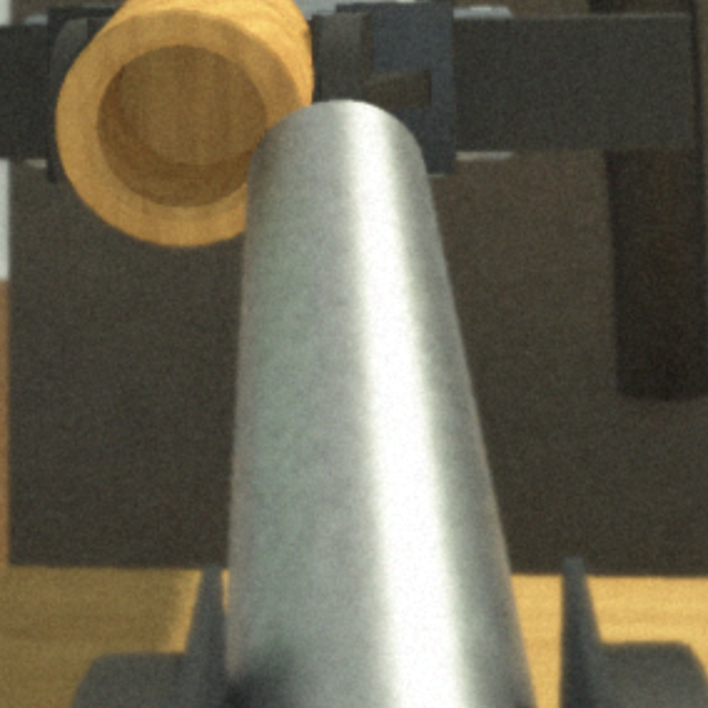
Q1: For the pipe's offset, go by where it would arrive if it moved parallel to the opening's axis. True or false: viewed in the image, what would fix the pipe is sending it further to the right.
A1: False
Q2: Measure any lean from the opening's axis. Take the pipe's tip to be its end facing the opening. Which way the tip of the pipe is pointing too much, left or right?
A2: It points too much to the left.
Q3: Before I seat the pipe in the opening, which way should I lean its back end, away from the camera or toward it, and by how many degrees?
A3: Toward the camera, by 10.1 degrees.
